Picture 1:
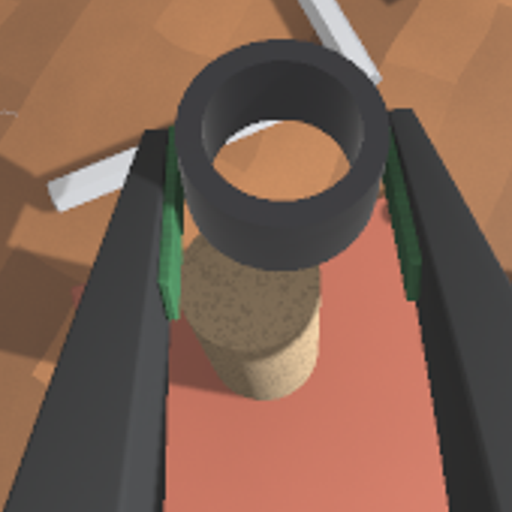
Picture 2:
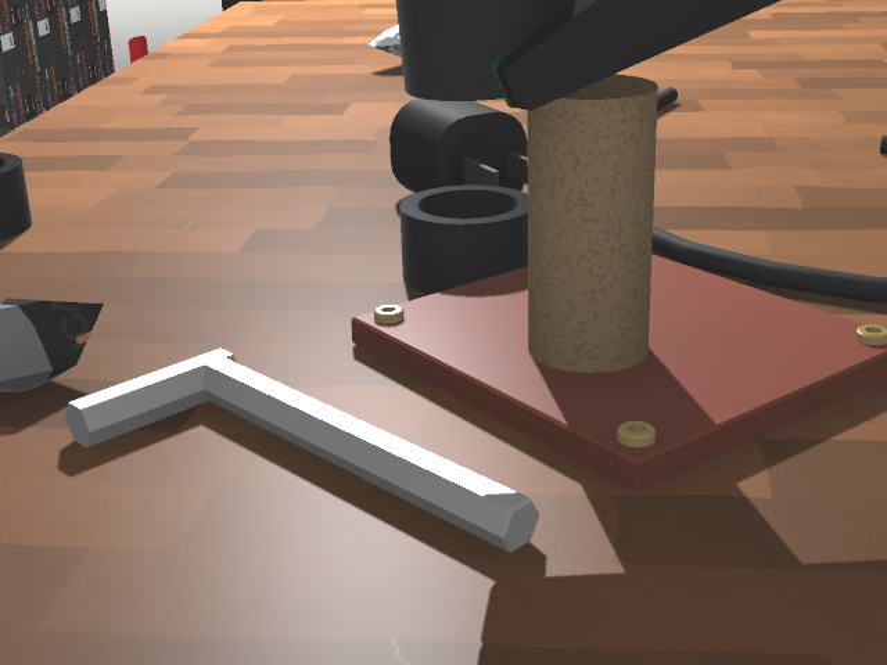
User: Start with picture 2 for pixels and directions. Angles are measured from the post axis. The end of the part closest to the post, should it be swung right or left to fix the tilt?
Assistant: It should be swung left.
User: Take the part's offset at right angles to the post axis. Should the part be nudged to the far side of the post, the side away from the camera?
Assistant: Yes
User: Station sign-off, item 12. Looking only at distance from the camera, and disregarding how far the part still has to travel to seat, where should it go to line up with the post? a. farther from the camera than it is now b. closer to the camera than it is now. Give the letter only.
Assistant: a
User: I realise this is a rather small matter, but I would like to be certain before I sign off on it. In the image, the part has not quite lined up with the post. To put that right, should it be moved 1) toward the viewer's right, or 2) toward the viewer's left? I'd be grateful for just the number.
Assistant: 1
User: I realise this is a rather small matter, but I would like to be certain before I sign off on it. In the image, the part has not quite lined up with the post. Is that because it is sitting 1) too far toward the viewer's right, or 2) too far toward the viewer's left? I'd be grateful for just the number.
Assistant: 2
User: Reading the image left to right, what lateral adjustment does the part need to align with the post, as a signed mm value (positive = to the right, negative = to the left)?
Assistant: +17 mm
